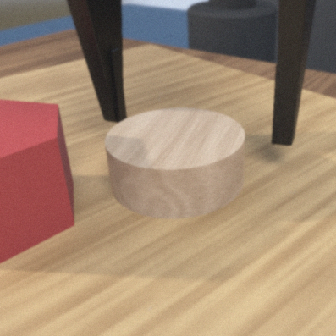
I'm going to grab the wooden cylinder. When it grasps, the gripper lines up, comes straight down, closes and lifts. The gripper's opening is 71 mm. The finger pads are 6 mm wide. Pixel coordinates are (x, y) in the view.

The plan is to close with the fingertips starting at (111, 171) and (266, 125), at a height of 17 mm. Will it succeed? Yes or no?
Yes
